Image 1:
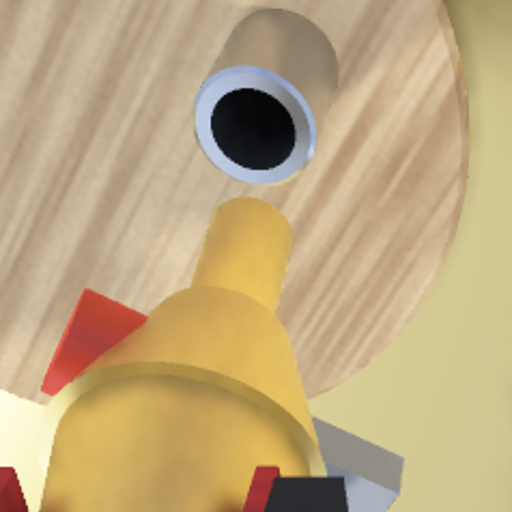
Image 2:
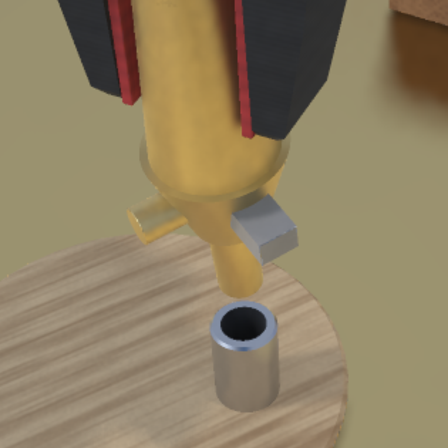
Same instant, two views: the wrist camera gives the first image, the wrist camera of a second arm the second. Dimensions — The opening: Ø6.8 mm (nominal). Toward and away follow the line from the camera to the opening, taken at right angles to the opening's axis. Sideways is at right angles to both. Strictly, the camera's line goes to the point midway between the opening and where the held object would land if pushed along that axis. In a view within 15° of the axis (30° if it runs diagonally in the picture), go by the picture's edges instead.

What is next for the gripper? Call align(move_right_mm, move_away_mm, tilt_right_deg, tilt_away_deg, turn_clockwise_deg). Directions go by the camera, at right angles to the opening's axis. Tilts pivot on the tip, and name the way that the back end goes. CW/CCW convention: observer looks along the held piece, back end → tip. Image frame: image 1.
align(-2.9, -1.7, -4, -8, 0)
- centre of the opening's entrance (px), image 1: [253, 130]
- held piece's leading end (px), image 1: [252, 231]
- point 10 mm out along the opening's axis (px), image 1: [229, 181]
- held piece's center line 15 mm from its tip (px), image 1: [217, 358]
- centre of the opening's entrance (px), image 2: [243, 323]
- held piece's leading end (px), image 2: [240, 280]
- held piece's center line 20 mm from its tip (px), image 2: [221, 181]
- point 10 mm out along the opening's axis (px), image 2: [240, 274]
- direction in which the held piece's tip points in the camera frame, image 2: [0.10, 0.56, 0.82]
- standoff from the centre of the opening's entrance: 12.1 mm
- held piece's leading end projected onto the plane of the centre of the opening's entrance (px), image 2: [244, 340]
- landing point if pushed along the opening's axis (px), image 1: [279, 165]
